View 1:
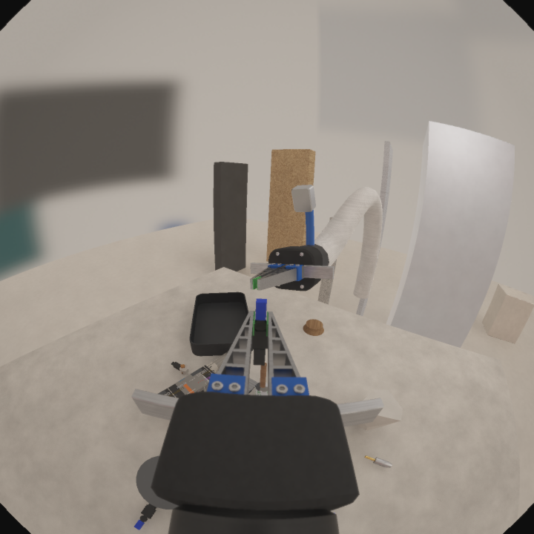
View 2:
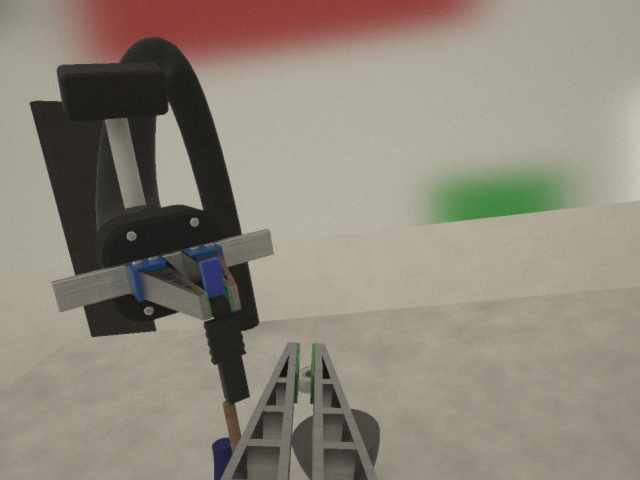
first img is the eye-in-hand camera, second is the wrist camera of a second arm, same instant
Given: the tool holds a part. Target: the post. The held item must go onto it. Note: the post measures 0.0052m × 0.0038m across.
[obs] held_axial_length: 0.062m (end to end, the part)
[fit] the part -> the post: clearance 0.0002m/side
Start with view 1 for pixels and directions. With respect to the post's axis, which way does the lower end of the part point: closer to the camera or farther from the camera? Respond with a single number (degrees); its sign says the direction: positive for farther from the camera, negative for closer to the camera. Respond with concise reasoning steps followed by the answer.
Lower end at [259, 362]
50 mm back along its center line: [260, 314]
If it were straight, that would be at [260, 313]
The difference has a component of 1.1 px closer to the camera
At about 0.81 px/mm, that's 1.1 / 0.81 = 1.4 mm
Its back end leans asin(1.4 / 50) = 2° that way, so its lower end points farther from the camera
Answer: +2
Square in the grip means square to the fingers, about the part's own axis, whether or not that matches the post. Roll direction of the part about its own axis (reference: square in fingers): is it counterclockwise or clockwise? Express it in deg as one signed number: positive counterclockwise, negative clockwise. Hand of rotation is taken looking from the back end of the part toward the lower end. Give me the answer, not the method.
0
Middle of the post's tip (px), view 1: [263, 363]
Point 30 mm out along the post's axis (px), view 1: [265, 336]
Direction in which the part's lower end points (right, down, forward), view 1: [-0.05, 0.91, 0.41]
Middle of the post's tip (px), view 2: [228, 400]
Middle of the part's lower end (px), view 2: [237, 397]
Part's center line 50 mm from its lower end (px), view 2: [214, 288]
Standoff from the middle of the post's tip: 0.2 mm
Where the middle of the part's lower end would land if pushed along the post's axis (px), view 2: [237, 398]
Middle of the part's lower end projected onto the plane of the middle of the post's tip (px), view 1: [259, 362]
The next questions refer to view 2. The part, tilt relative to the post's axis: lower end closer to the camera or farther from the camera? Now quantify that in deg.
Closer, 1 degree
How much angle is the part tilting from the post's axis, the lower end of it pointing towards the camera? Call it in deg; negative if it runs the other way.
+1
